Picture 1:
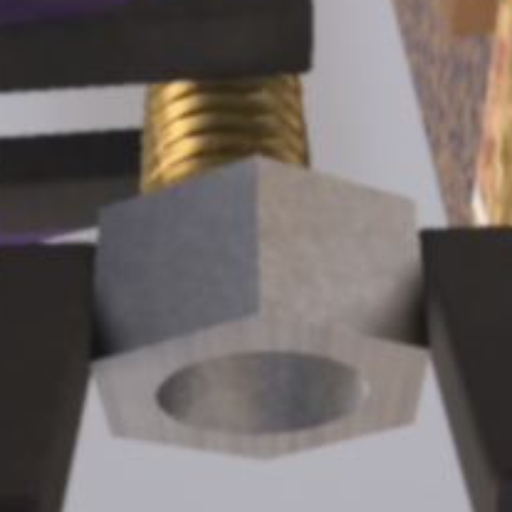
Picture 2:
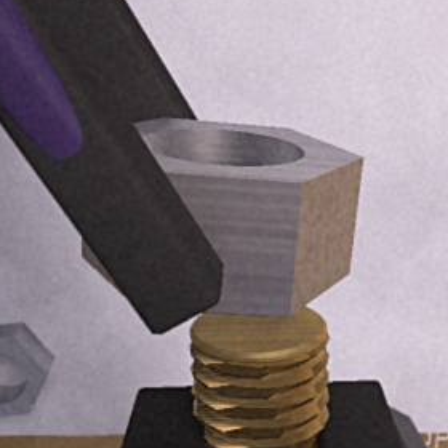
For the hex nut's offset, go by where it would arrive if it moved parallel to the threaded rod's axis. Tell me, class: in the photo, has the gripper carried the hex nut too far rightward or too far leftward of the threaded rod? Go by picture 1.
It has carried it too far rightward.

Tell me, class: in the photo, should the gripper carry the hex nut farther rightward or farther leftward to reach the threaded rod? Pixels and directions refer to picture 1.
It should carry it farther leftward.

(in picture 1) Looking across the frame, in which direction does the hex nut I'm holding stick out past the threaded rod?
To the right.

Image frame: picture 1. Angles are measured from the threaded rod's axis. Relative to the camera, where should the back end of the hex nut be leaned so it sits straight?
Toward the camera

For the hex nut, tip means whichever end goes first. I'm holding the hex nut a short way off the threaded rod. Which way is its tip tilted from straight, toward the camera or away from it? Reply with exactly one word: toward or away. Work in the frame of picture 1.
toward

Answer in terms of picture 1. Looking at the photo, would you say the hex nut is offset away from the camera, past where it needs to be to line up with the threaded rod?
No
